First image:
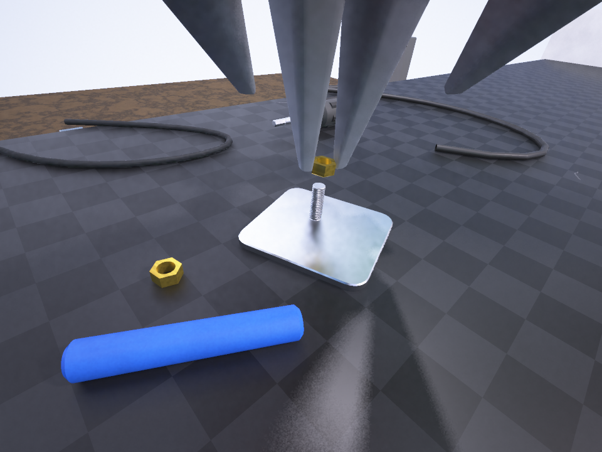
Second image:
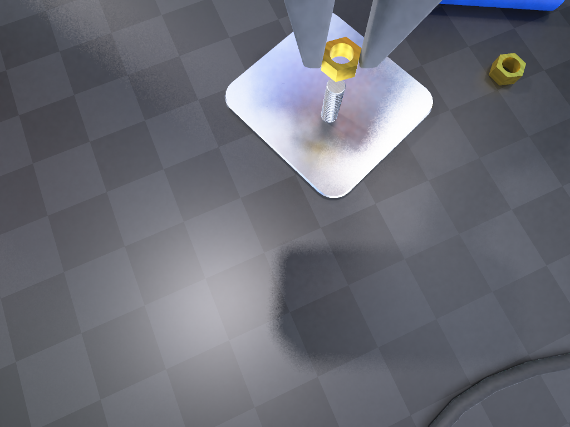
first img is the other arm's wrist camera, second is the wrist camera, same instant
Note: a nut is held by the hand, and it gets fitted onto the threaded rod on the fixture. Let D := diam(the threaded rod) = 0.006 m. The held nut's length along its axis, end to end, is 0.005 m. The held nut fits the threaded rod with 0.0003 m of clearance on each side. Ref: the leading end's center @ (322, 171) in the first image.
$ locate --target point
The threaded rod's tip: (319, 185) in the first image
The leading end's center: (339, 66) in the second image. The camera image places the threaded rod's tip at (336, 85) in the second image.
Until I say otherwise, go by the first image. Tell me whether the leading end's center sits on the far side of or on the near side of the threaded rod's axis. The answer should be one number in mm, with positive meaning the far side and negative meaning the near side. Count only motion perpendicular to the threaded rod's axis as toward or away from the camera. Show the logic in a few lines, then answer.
The first image: leading end at (322, 171), threaded rod at (319, 185)
The second image: leading end at (339, 66), threaded rod at (336, 85)
Let g be the gap along the axis, d the offset away from the first image's camera, and s the offset to the right in the first image
s ≈ 0.5 mm
In the first image it looks 5.9 mm out along the axis: 0.88 g + 0.47 d = 5.9
In the second image it looks 5.1 mm out along the axis: 0.58 g - 0.8 d + 0.17 s = 5.1
Solving: g = 7.2 mm, d = -1.0 mm
=> -1.0
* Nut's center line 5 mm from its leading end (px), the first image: (323, 161)
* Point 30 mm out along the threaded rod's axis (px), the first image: (327, 117)
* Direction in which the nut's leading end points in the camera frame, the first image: [-0.13, 0.80, 0.58]
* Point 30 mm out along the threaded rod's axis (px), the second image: (356, 2)
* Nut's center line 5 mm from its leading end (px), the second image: (341, 53)
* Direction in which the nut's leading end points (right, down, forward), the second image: [0.05, 0.26, 0.97]
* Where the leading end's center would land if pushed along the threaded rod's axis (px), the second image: (336, 81)
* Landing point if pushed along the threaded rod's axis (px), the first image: (320, 186)
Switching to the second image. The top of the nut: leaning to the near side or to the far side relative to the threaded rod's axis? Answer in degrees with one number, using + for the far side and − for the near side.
0
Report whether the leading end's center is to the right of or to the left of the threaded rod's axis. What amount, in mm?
Left, 0.3 mm
